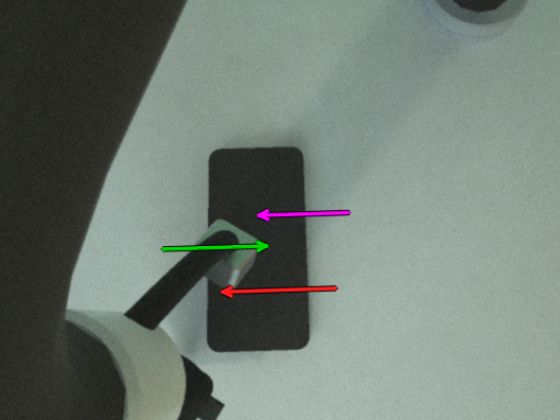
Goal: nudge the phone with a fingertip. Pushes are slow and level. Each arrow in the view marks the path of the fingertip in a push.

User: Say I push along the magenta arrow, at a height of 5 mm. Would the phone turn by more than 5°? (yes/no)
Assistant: yes
